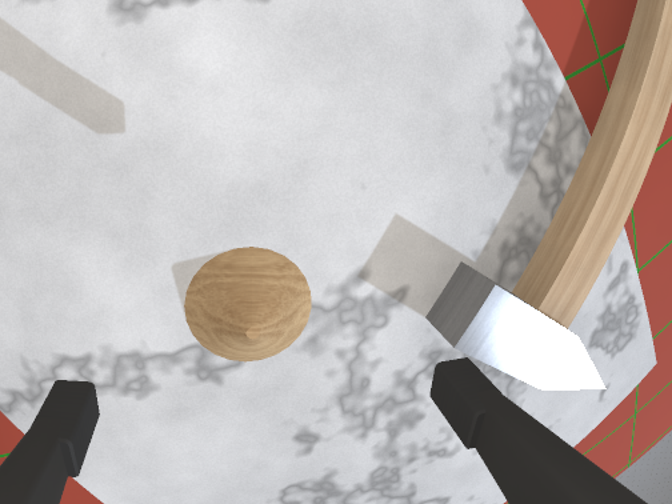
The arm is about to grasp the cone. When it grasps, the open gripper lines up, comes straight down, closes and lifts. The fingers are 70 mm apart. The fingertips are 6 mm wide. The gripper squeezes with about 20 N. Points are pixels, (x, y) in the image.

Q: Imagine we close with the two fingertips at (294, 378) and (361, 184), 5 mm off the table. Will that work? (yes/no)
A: no
